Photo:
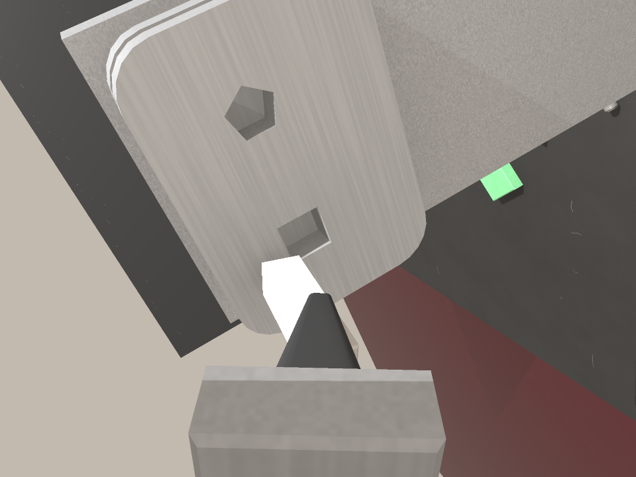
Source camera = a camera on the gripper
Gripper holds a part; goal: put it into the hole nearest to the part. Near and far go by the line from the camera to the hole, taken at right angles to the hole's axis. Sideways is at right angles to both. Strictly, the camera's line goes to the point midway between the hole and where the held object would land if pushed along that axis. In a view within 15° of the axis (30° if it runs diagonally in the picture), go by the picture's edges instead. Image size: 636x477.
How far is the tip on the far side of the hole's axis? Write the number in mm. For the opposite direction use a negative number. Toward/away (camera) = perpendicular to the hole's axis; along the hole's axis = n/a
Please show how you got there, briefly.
Tip at (280, 274), hole at (305, 235)
Gap along the axis ≈ 2.0 mm
Pushed straight in, it lands at (277, 269)
Its miss has a component of 8.6 px farther from the camera
Scale that way ≈ 3.52 px/mm
Offset = 8.6 / 3.52 = 2.4 mm
Final answer: 2.4

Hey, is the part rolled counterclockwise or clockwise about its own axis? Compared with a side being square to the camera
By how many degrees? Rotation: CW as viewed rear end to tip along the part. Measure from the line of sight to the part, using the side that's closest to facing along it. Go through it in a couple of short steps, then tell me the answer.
Across its tip, its midline runs from (263, 277) to (296, 270)
Square to the camera, that would run from (265, 282) to (295, 265)
So it's rolled about 23° clockwise
Final answer: clockwise, 23°

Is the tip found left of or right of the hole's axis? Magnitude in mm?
left, 10.0 mm

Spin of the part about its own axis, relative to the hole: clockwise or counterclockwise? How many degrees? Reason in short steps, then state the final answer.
Across its tip, its midline runs from (263, 277) to (296, 270)
Matched to the hole, that would run from (264, 282) to (295, 266)
So it's rolled about 20° clockwise
Final answer: clockwise, 20°

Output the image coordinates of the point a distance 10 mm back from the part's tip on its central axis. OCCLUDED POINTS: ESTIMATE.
(294, 298)

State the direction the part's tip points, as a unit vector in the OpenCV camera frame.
[-0.37, -0.48, 0.79]
